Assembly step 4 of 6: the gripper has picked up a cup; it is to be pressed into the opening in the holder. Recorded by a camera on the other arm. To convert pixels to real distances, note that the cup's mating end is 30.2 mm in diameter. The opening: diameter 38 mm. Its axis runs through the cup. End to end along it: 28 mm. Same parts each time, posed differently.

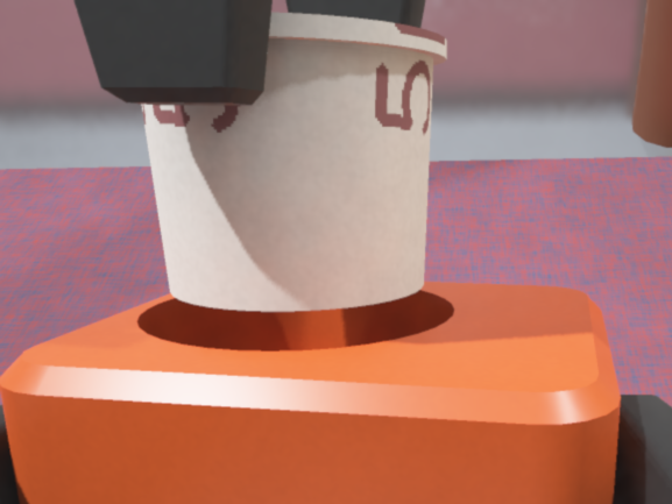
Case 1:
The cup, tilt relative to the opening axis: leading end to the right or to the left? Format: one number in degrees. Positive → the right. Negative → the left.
0

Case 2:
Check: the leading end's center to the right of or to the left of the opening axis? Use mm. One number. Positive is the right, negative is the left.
0
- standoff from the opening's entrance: 3 mm

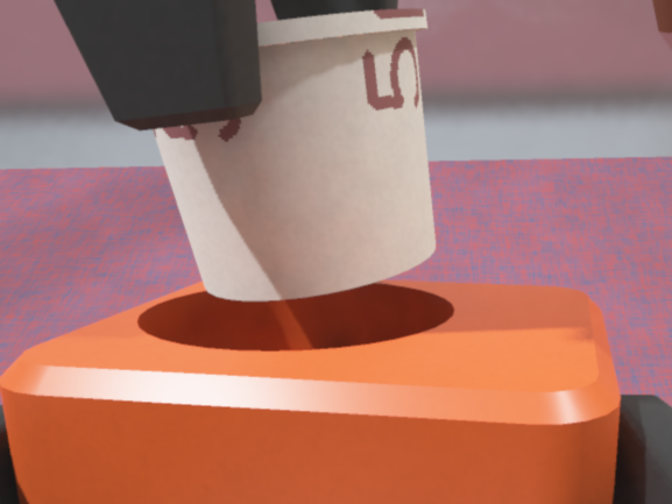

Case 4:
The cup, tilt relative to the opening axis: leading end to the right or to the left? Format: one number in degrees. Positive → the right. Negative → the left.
9

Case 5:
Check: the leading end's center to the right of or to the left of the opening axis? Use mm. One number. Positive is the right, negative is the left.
3
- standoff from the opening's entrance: 5 mm
